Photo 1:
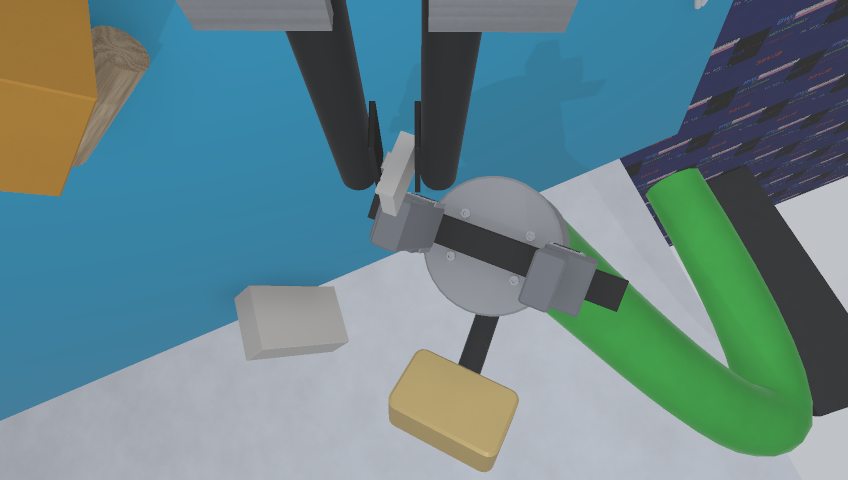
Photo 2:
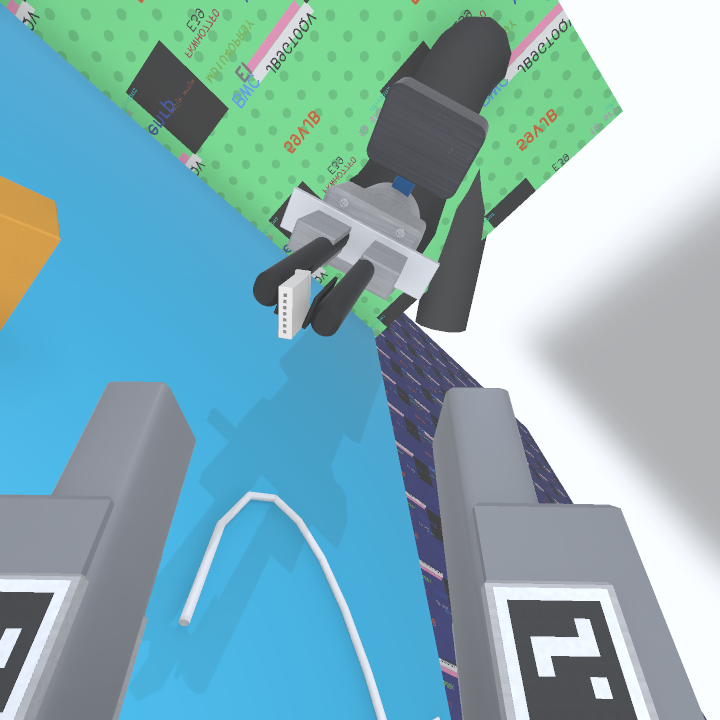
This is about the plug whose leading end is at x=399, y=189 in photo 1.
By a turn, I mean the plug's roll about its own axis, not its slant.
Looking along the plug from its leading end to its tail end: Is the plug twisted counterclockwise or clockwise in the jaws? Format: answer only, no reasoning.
counterclockwise
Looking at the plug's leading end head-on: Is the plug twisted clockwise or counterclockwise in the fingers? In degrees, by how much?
counterclockwise, 21°
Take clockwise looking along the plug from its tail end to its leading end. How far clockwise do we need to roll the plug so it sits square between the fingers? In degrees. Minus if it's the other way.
-21
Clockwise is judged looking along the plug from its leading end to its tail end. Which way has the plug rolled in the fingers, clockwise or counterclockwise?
counterclockwise
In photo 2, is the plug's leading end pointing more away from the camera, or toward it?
toward
